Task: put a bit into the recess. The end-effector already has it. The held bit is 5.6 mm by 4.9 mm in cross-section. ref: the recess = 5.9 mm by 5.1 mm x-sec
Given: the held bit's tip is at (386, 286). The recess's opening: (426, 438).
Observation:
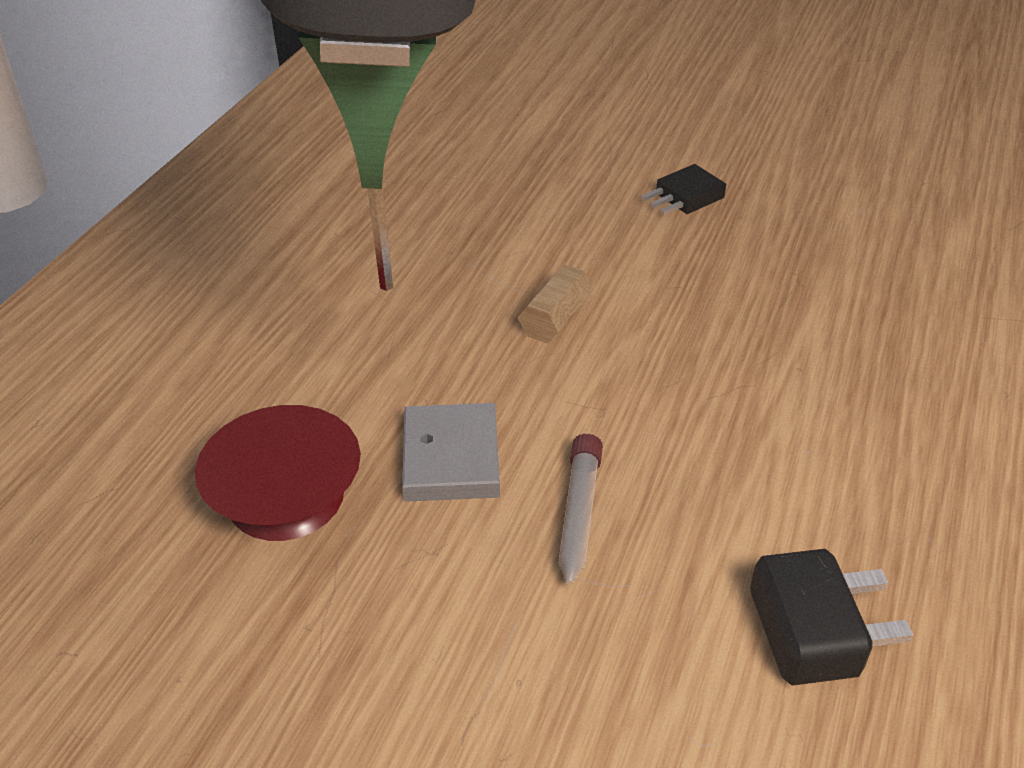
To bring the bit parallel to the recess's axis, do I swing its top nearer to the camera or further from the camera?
further
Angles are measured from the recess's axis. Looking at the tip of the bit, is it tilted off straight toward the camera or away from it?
Away
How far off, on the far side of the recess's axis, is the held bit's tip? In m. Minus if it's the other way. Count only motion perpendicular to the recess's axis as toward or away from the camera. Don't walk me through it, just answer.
+0.007
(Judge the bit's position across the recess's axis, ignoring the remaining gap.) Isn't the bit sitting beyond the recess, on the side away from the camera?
Yes
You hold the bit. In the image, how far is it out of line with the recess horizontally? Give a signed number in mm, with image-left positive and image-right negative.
+10 mm
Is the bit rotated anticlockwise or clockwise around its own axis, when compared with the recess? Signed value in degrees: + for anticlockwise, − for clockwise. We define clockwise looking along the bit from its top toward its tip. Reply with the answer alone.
0
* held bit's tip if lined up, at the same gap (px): (414, 296)
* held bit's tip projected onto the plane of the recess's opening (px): (401, 428)
